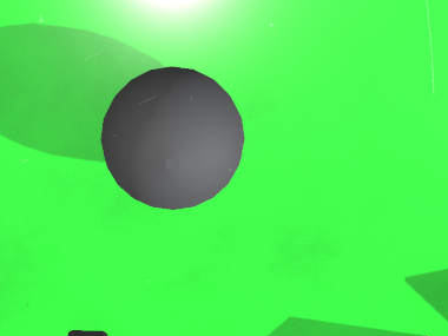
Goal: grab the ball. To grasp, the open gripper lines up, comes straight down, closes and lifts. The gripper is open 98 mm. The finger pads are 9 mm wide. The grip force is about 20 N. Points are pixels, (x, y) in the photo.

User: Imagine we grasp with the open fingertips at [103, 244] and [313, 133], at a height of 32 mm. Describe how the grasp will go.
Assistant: It slips out as the fingers close.
